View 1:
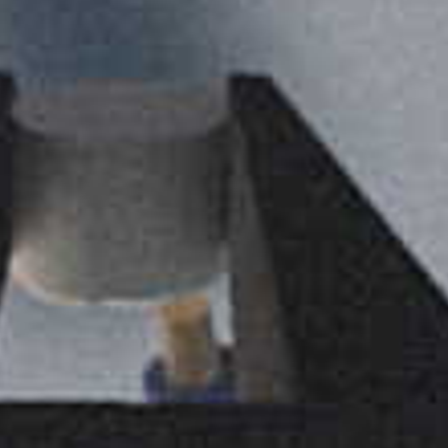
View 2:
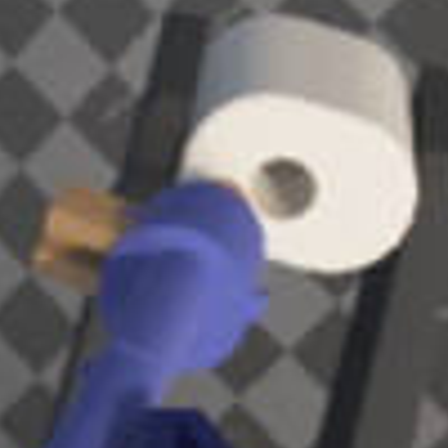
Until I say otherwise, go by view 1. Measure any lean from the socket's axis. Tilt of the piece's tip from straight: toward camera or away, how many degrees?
Toward, 4°
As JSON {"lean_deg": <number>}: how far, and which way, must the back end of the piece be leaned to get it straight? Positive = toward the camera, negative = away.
{"lean_deg": 4}
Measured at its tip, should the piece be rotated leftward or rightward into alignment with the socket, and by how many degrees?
Rightward, 10°
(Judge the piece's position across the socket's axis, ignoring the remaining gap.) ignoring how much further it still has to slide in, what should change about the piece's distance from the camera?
make it farther
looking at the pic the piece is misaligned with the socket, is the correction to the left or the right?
to the left
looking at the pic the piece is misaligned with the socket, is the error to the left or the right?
to the right
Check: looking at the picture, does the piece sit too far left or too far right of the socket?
Too far right
